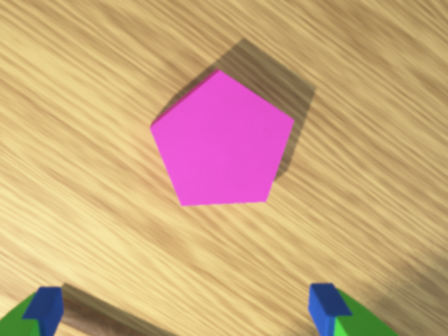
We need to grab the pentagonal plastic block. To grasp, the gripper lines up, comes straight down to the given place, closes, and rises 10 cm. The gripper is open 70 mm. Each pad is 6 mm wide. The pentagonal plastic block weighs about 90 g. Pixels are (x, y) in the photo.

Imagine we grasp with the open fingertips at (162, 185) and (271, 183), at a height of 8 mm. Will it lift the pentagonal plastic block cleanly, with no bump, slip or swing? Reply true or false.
true
